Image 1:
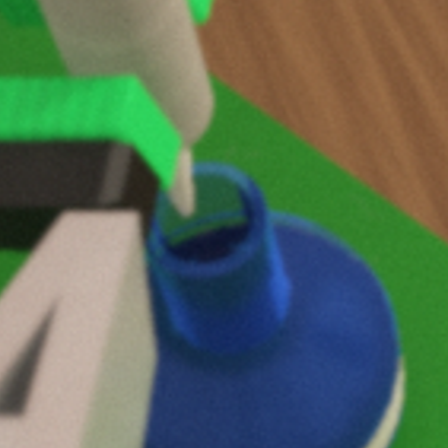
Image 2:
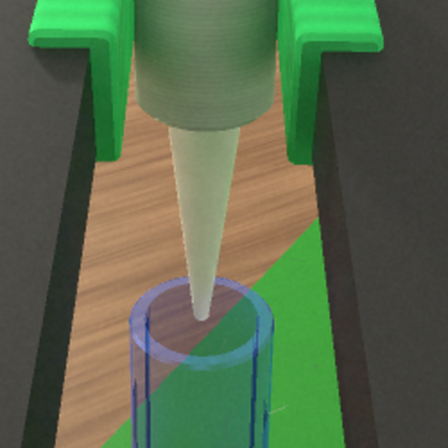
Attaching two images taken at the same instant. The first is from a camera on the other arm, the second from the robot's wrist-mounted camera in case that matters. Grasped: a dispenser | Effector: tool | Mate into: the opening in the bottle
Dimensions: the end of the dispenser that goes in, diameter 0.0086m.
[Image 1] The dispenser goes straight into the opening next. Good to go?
Yes. It's lined up and straight, so push it straight in.
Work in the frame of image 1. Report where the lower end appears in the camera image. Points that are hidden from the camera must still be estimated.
(186, 209)
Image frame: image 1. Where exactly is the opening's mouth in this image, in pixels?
(203, 217)
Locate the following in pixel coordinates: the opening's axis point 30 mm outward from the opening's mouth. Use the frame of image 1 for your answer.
(169, 112)
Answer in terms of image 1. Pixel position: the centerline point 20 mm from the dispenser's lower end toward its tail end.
(162, 141)
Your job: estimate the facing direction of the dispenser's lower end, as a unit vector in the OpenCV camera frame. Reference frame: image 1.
[0.02, 0.45, 0.89]
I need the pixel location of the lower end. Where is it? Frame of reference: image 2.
(201, 315)
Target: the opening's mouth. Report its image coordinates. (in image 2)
(201, 317)
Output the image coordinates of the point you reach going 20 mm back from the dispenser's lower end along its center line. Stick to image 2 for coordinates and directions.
(203, 168)
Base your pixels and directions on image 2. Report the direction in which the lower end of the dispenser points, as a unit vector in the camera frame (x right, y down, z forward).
[-0.01, 0.93, 0.37]
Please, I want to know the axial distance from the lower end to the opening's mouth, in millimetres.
1.9
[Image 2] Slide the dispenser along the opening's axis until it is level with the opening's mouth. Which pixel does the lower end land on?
(201, 328)
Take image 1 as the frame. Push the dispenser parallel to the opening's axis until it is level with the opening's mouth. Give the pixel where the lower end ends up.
(188, 215)
